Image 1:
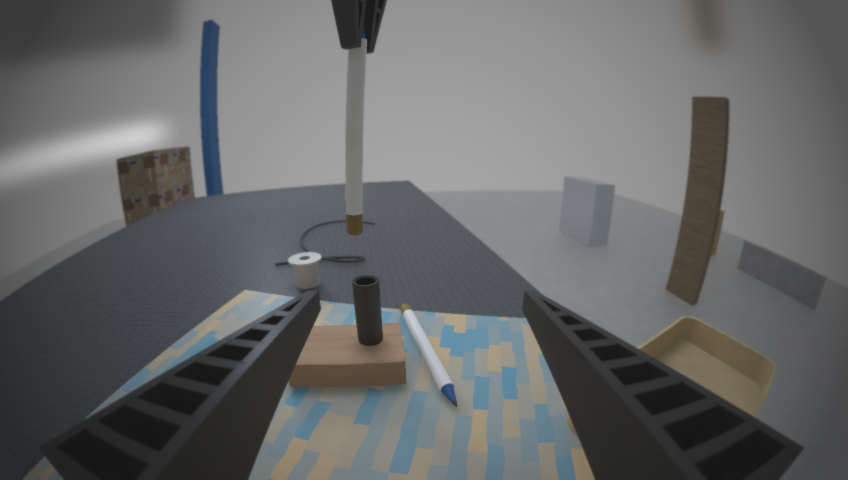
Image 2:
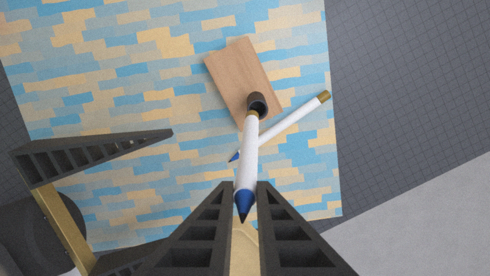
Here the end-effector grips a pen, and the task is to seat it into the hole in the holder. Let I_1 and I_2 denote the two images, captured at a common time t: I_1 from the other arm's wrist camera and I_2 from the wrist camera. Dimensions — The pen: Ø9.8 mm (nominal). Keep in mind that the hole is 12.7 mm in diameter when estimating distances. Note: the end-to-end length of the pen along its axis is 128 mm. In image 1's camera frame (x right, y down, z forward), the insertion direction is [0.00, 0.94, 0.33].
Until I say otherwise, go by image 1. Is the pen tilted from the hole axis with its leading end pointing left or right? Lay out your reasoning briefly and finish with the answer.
Leading end at [354, 233]
50 mm back along its center line: [354, 148]
If it were straight, that would be at [350, 148]
The difference has a component of 3.6 px right
At about 1.78 px/mm, that's 3.6 / 1.78 = 2.0 mm
Its back end leans asin(2.0 / 50) = 2° that way, so its leading end points left
=> left

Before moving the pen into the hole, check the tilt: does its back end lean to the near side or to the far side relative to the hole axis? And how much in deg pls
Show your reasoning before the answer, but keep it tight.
If it were straight, the pen would be seen about 74° from end-on
It's seen about 69° from end-on
Its back end leans 74 - 69 = 5° to the near side, so its leading end points to the far side
=> 5° to the near side

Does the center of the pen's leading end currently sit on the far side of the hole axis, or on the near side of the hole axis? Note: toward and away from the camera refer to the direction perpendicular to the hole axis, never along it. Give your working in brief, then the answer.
Leading end at [354, 233], hole at [365, 280]
Gap along the axis ≈ 32.6 mm
Pushed straight in, it lands at [358, 282]
Its miss has a component of 2.3 px to the near side
Scale that way ≈ 0.66 px/mm
Offset = 2.3 / 0.66 = 3.5 mm
=> near side

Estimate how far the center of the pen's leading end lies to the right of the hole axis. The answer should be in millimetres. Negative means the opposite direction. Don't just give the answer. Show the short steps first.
Leading end at [354, 233], hole at [365, 280]
Gap along the axis ≈ 32.6 mm
Pushed straight in, it lands at [358, 282]
Its miss has a component of 7.1 px left
Scale that way ≈ 1.56 px/mm
Offset = 7.1 / 1.56 = 4.6 mm
=> -4.6
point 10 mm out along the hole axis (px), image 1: [364, 265]
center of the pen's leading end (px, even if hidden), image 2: [252, 116]
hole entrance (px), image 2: [257, 109]
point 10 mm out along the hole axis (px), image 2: [258, 112]
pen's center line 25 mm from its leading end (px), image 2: [251, 127]
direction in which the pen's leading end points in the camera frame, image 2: [0.05, -0.36, 0.93]
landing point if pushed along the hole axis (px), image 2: [251, 107]

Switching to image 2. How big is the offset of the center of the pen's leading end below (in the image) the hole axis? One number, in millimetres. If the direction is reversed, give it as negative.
-2.1

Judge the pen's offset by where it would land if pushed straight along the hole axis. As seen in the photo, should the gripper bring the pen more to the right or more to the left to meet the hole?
It should bring it more to the right.
